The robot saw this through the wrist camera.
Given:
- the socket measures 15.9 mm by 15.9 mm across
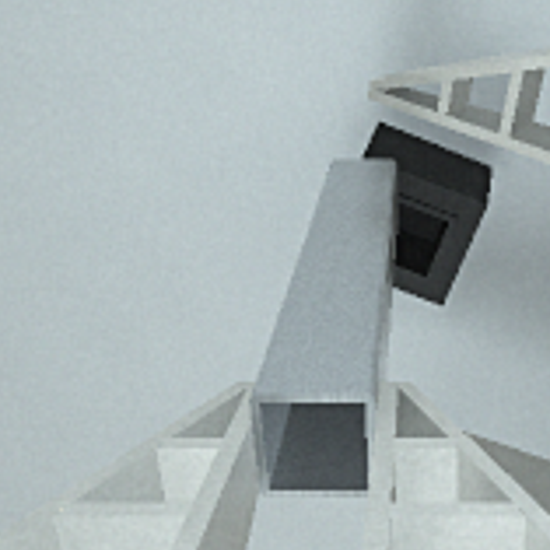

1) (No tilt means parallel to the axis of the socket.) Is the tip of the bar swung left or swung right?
It's swung left.
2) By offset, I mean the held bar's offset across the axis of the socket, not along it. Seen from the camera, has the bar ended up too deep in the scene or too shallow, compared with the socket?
Too shallow
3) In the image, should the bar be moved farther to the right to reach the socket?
Yes
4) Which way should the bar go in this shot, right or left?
It should go right.
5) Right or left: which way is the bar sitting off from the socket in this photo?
left
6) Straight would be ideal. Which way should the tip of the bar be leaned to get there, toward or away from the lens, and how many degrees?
Toward the lens, 8°
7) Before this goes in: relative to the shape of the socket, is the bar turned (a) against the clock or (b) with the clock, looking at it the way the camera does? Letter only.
a
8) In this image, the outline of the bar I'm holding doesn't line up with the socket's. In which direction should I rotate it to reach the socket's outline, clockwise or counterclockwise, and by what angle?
Clockwise, 21°.
